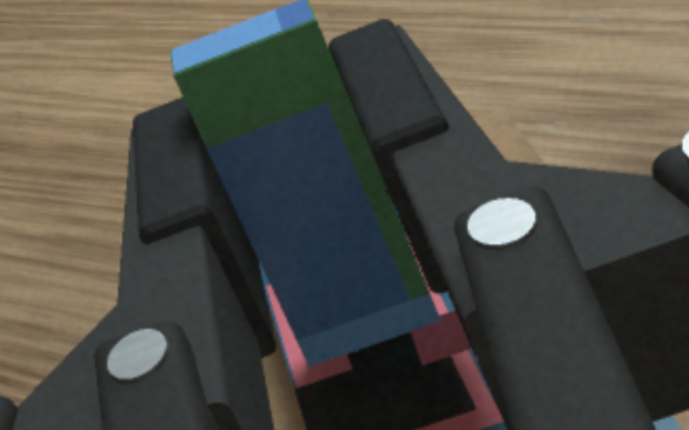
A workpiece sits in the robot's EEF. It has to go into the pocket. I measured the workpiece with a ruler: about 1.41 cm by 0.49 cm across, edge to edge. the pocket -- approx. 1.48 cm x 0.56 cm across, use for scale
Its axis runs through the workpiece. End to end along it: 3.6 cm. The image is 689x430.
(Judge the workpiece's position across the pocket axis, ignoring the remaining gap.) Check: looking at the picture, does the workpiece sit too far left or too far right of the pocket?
Too far left
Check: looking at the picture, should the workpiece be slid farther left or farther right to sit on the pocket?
Farther right
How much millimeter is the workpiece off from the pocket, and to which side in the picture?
4 mm to the left
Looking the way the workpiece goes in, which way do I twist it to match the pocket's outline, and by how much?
Counterclockwise, 3.0°
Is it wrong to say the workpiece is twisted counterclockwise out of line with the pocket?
Yes
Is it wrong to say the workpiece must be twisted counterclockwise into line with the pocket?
No
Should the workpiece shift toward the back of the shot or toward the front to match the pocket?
Toward the front
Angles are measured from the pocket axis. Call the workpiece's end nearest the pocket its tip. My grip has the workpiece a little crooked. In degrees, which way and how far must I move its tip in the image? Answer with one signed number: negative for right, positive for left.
3.3°
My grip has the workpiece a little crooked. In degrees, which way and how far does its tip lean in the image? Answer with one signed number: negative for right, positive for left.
-3.3°
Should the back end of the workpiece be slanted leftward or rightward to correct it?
It should be slanted rightward.
